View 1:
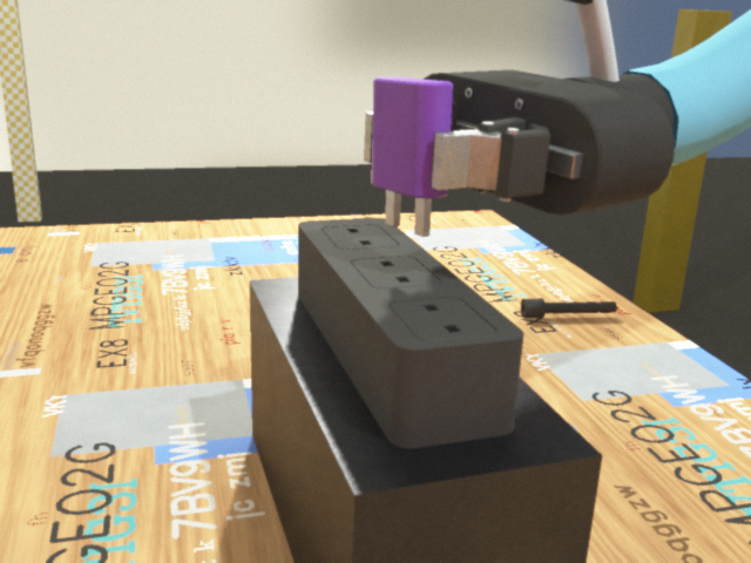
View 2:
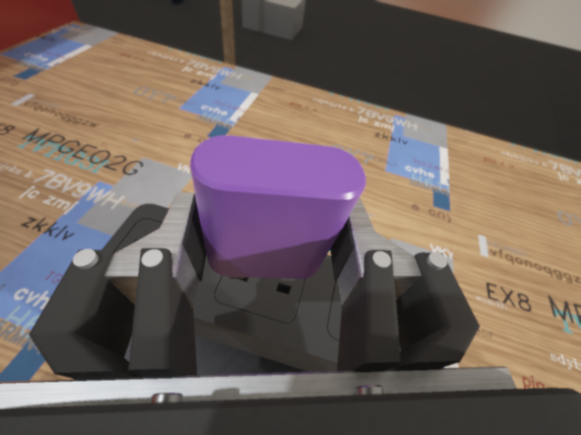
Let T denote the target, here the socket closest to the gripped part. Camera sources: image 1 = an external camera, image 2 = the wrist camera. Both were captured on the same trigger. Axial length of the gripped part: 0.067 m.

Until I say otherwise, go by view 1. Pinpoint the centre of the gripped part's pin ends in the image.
[407, 230]
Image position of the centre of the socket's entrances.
[394, 271]
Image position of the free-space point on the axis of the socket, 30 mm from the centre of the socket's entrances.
[397, 208]
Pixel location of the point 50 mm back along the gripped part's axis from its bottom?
[410, 119]
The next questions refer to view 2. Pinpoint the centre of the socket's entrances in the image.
[262, 281]
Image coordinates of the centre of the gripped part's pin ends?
[262, 276]
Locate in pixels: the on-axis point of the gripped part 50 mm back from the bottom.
[275, 205]
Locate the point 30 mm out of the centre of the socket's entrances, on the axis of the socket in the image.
[264, 252]
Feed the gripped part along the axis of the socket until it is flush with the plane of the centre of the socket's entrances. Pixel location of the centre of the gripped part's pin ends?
[260, 292]
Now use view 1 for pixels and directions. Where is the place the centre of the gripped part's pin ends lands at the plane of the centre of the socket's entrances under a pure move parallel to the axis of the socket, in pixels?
[405, 269]
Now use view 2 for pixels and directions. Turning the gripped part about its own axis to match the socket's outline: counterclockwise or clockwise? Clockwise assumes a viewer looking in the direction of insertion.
clockwise
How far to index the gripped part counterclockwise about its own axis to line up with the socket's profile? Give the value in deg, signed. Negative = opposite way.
-17
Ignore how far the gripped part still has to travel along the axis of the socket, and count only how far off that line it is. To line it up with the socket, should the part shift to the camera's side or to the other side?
the other side
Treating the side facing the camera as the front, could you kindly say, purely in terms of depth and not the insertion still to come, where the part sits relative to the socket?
In front of it
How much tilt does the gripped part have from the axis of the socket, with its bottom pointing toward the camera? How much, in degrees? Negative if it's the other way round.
-1
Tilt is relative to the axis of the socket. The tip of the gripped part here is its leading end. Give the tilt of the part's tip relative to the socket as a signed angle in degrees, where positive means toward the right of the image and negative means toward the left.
-3°
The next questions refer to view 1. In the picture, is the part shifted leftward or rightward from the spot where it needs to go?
It's shifted rightward.
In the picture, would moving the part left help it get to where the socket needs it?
Yes
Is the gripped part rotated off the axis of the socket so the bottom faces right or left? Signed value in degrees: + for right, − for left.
1
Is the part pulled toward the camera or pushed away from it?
pushed
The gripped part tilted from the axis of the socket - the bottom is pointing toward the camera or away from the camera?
toward
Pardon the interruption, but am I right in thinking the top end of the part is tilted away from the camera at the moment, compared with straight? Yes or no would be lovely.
Yes
